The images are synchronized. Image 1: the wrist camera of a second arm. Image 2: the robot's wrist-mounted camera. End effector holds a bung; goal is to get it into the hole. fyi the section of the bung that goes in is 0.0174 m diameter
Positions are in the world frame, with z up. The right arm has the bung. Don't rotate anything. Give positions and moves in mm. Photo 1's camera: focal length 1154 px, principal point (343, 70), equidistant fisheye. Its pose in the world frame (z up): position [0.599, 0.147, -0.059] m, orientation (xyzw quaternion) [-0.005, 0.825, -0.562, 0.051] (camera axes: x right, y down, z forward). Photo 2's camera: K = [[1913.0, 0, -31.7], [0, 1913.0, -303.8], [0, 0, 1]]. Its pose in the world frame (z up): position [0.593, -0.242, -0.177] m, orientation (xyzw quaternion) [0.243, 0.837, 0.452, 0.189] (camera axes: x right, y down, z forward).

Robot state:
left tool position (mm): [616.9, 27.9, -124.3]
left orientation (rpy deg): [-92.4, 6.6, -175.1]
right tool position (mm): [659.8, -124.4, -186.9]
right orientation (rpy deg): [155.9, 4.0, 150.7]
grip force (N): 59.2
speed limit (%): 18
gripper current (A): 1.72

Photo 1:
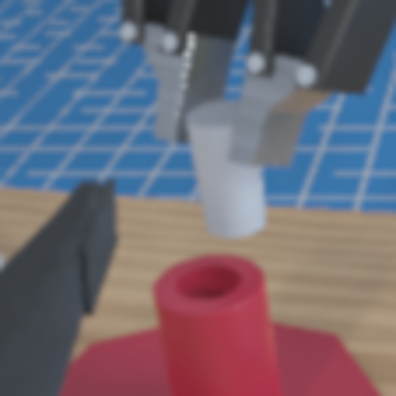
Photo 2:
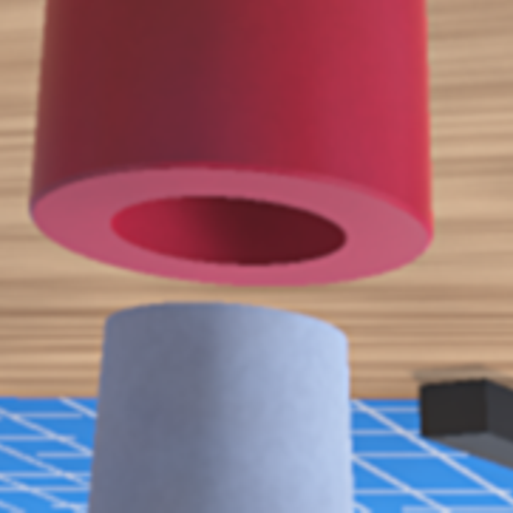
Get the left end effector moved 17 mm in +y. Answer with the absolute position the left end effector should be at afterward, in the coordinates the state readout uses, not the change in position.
[616.9, 44.9, -124.3]
